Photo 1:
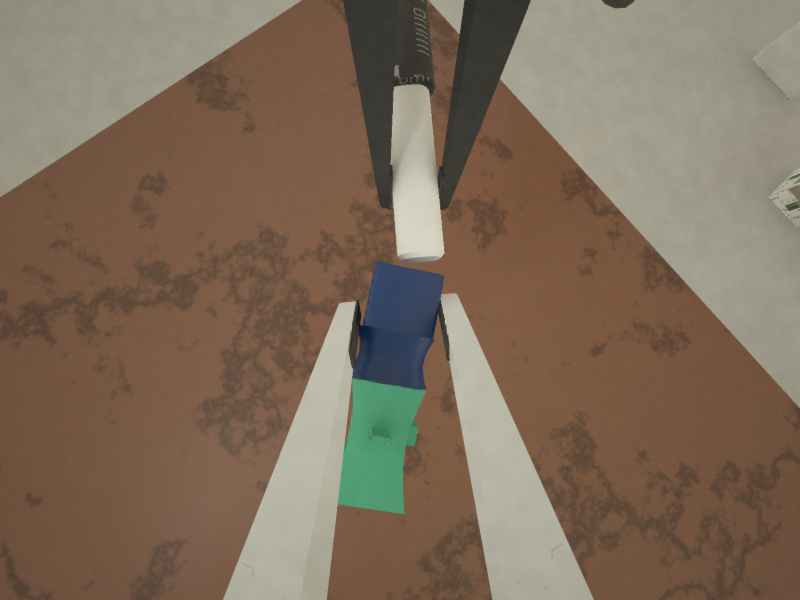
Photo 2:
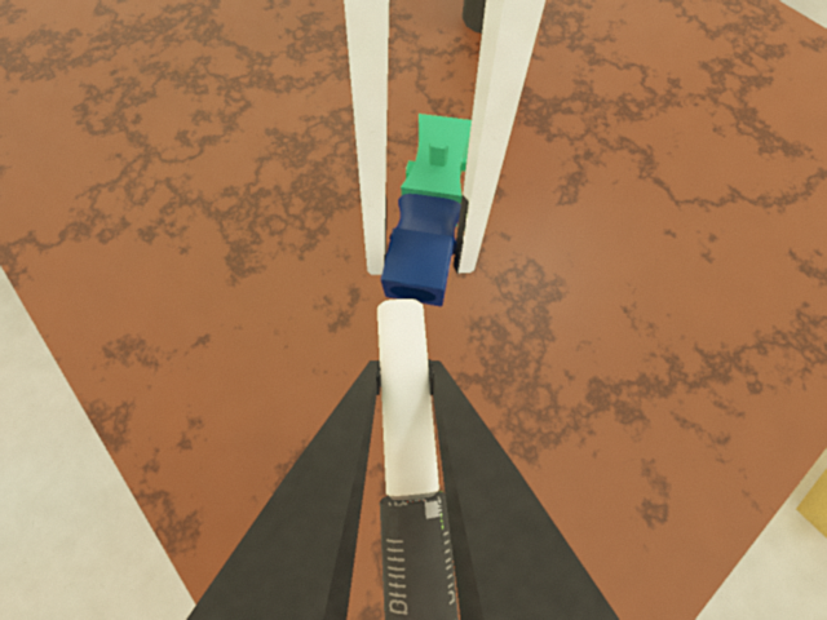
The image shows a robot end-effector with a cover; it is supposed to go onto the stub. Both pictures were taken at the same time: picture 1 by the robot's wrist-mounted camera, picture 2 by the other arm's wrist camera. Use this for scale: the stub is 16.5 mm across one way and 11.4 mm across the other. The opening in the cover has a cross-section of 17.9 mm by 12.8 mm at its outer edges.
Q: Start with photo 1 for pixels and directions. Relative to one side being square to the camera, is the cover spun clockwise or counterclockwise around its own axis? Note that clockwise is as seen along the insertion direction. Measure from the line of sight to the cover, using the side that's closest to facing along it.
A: Clockwise
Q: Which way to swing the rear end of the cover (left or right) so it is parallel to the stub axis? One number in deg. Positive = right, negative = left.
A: 15
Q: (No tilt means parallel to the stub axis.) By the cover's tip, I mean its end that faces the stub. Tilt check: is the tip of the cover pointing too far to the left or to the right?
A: right
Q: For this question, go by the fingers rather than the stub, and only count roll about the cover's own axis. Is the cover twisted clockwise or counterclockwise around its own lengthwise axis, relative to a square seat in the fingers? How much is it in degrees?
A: 9° clockwise
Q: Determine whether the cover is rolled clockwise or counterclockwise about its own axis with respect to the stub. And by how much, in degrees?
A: 9° clockwise
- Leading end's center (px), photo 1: (407, 272)
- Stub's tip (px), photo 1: (421, 259)
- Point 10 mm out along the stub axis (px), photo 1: (423, 287)
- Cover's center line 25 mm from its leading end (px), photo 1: (394, 342)
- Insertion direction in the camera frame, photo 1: [-0.08, -0.99, 0.12]
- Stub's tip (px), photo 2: (400, 303)
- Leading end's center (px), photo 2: (412, 294)
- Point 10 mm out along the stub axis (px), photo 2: (398, 278)
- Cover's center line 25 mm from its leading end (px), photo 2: (424, 236)
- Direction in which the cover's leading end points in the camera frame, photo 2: [-0.19, 0.93, -0.31]
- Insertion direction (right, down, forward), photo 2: [0.08, 0.95, -0.30]
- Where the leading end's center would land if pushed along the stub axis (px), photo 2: (413, 304)
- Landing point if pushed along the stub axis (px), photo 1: (406, 261)
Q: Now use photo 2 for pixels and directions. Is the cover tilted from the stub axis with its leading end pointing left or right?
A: Left
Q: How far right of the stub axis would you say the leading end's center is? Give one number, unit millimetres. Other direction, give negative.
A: 5.1
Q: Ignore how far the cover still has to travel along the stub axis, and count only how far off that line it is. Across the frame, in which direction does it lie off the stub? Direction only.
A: right
